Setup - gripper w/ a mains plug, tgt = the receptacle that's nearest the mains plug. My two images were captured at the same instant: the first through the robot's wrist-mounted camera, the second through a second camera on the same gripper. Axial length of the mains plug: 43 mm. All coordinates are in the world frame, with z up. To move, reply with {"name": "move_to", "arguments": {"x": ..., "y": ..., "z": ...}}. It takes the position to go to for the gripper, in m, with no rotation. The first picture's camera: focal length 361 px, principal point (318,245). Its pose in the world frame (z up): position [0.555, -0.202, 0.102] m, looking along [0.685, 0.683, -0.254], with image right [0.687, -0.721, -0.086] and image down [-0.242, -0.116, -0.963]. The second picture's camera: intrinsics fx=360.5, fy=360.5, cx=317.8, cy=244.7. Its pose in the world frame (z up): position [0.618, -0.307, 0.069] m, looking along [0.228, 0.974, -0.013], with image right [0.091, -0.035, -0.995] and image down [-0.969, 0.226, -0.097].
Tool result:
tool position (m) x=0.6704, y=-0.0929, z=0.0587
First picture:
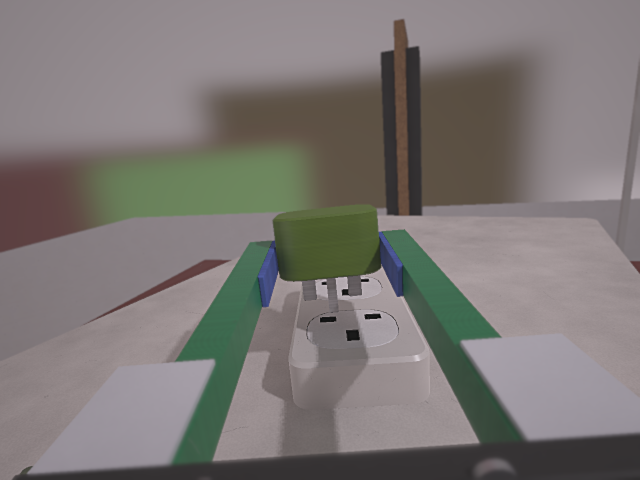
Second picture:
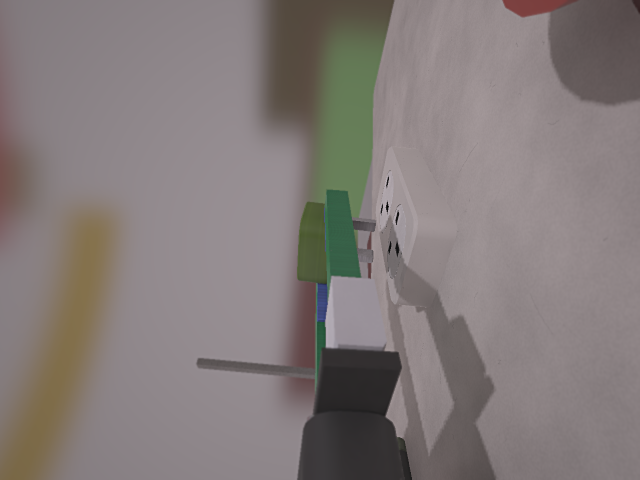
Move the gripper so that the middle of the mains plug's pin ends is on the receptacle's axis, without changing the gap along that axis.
{"name": "move_to", "arguments": {"x": 0.6750, "y": -0.0990, "z": 0.0587}}
